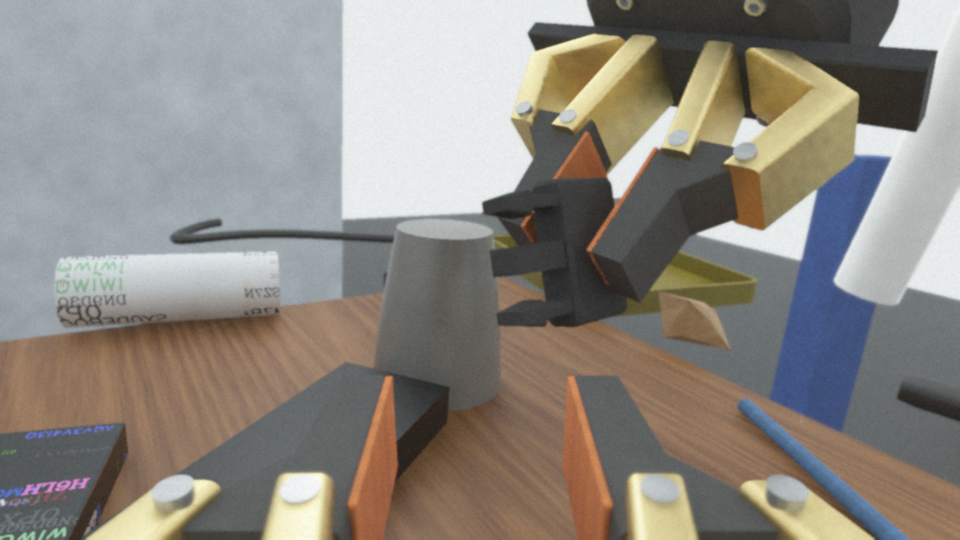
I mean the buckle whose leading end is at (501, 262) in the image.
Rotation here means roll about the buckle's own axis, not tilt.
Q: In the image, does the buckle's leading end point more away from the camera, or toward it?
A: toward
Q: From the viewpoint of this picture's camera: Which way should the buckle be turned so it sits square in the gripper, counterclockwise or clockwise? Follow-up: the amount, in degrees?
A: 24° clockwise
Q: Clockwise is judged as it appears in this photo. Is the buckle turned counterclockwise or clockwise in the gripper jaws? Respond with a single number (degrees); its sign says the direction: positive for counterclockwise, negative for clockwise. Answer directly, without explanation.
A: 24
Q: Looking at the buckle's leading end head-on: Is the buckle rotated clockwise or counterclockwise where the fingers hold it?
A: counterclockwise
